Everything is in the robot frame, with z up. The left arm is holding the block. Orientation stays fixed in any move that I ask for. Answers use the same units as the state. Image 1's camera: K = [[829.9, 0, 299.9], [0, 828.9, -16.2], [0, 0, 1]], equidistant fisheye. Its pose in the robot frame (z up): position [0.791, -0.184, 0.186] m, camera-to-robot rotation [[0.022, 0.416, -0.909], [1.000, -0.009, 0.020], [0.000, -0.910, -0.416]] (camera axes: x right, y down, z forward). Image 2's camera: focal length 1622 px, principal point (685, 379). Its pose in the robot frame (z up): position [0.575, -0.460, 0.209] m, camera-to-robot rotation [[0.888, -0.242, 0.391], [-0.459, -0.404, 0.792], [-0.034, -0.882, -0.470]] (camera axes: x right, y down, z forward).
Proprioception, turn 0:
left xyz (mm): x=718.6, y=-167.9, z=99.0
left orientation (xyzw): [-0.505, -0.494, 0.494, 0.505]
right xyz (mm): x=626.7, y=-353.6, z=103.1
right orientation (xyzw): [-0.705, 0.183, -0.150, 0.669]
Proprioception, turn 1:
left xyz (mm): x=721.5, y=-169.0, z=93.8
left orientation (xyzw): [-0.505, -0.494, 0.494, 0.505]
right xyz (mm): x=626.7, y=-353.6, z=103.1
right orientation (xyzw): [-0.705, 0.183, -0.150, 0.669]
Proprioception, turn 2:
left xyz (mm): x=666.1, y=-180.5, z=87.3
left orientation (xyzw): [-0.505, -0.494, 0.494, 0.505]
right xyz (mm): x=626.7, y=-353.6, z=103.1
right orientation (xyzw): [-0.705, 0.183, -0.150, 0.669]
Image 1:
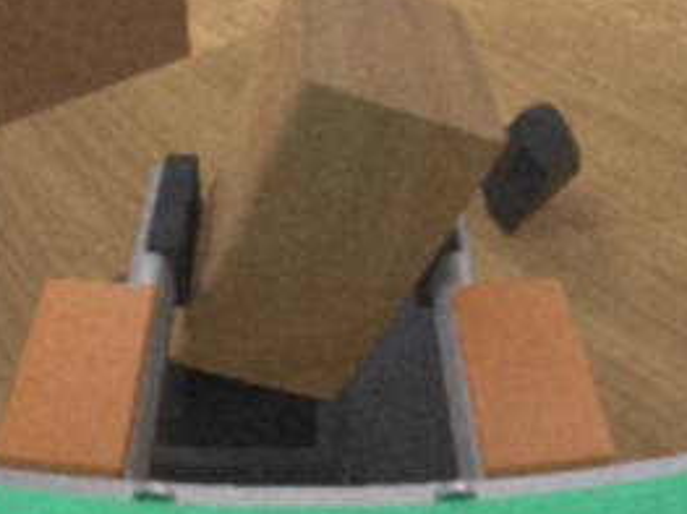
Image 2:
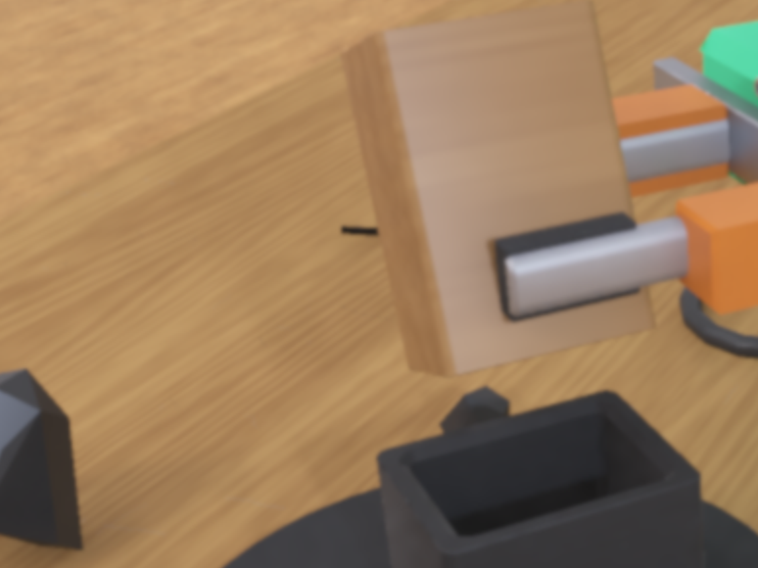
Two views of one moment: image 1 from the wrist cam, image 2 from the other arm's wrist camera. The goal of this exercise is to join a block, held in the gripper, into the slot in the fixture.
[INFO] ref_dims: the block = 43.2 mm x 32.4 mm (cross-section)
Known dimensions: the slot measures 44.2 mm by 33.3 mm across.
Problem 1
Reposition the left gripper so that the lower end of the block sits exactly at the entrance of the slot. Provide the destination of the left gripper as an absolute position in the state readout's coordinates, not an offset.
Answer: x=663.4, y=-184.9, z=63.9
